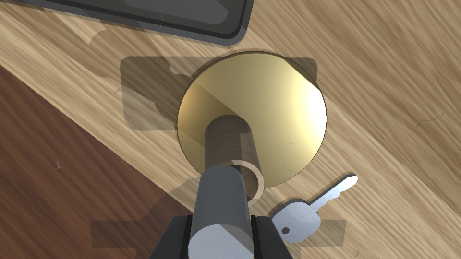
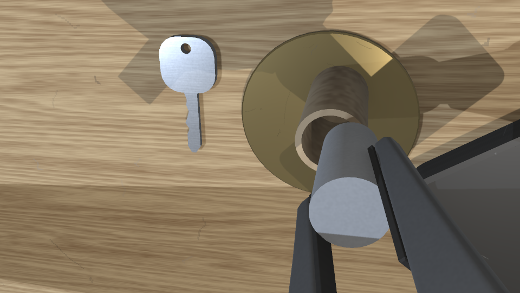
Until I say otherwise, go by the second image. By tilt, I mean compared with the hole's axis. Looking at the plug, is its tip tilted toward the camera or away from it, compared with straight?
away

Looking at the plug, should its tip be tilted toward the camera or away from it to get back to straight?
toward

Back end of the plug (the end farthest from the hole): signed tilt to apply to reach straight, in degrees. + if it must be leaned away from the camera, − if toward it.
2°

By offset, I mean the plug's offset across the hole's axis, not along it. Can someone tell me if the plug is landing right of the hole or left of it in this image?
It's landing right of it.

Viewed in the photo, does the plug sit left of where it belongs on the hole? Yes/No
No

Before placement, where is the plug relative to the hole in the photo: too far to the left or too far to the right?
It's too far to the right.

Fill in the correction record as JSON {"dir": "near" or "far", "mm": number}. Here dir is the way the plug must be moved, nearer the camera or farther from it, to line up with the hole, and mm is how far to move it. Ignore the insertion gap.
{"dir": "far", "mm": 1}

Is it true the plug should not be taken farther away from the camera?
No

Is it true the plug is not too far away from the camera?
Yes

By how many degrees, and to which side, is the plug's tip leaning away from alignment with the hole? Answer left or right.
2 degrees, left
